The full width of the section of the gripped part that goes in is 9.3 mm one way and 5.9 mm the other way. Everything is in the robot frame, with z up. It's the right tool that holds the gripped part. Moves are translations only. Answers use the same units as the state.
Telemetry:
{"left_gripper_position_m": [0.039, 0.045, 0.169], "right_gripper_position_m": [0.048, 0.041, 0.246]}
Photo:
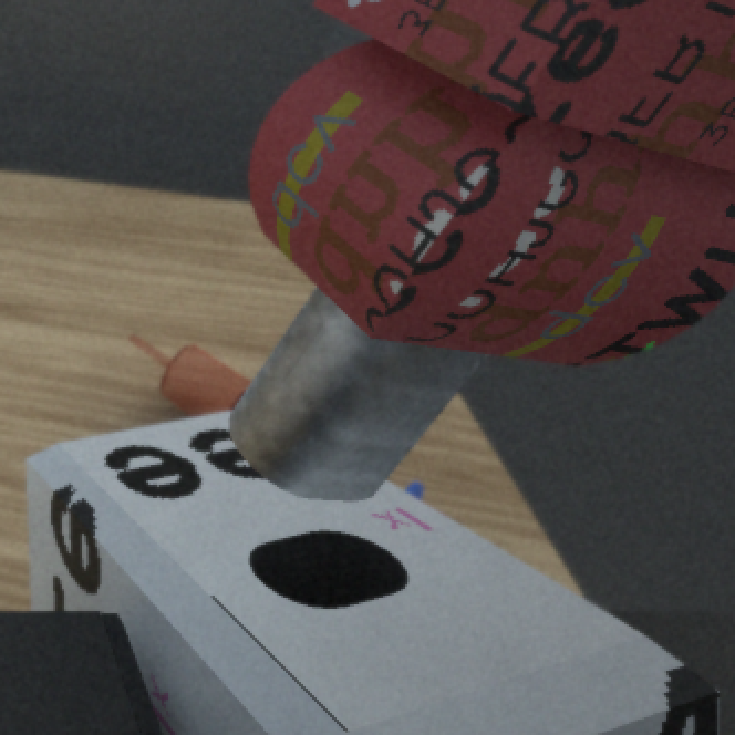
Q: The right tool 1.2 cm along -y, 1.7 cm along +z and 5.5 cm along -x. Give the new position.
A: [-0.007, 0.029, 0.263]
